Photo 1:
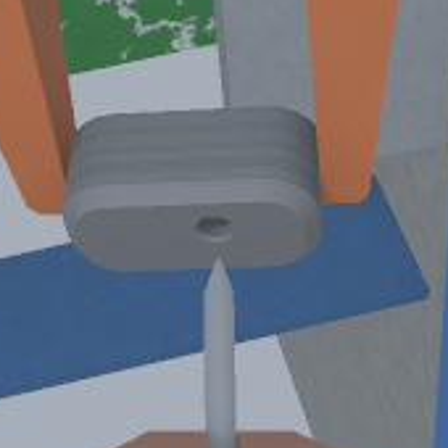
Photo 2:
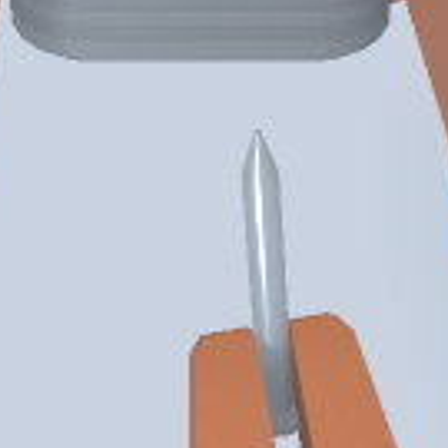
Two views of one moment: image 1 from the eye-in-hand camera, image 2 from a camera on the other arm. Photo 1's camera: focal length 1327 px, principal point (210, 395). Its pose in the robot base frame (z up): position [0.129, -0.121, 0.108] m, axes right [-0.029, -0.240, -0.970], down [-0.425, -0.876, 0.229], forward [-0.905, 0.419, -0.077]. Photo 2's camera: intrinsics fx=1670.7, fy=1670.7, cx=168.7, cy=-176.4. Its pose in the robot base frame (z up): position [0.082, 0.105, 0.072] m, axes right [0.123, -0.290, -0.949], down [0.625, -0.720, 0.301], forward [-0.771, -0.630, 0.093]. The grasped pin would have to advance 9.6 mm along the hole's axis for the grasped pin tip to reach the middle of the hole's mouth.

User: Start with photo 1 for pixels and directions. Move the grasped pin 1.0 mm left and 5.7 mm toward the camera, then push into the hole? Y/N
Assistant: No. That move goes the wrong way. Swing the grasped pin's back end 4.2° left and 2.5° away from the camera, pivoting on its tip. Move the grasped pin 1.0 mm left and 5.7 mm away from the camera. Then slide it straight in.
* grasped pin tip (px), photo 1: (218, 259)
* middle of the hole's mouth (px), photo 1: (214, 229)
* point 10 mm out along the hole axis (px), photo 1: (209, 285)
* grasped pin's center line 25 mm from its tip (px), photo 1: (220, 412)
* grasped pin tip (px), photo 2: (257, 131)
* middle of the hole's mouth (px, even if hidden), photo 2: (237, 23)
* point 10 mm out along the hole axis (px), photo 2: (235, 97)
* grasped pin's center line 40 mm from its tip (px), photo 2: (275, 395)
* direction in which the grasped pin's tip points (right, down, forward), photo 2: [-0.08, -0.85, -0.52]
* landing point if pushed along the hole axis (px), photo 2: (260, 59)
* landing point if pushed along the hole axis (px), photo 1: (223, 205)

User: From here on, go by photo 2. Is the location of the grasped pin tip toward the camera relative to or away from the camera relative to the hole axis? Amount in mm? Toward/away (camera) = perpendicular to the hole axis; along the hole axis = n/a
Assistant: toward, 5.3 mm

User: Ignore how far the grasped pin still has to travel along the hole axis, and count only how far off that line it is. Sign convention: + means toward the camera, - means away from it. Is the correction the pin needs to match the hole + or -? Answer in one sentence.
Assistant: The correction is -.

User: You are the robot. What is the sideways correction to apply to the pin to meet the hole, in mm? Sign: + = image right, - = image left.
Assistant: -2.4 mm

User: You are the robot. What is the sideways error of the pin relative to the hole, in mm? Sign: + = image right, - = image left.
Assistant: +2.4 mm
